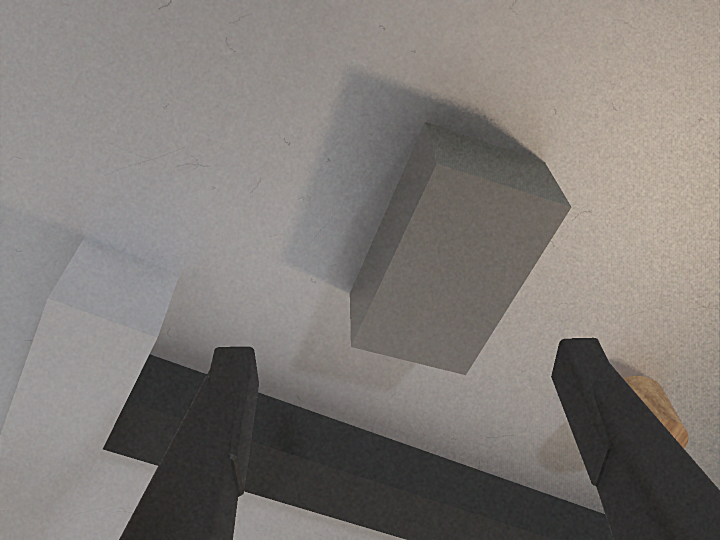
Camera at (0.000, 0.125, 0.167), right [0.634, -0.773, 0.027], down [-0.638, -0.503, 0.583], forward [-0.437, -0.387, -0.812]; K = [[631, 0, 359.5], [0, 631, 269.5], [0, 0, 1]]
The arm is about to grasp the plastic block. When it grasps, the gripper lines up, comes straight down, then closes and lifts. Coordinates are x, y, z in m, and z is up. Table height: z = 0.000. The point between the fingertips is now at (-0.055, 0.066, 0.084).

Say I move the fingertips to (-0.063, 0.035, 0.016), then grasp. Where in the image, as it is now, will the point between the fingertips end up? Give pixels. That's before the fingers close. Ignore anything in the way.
(447, 261)

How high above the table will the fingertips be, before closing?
0.016 m

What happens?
It's held firmly, and lifts cleanly.

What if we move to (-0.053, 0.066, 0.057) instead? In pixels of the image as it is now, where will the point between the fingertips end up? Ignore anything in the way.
(401, 268)

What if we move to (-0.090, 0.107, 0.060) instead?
(144, 289)
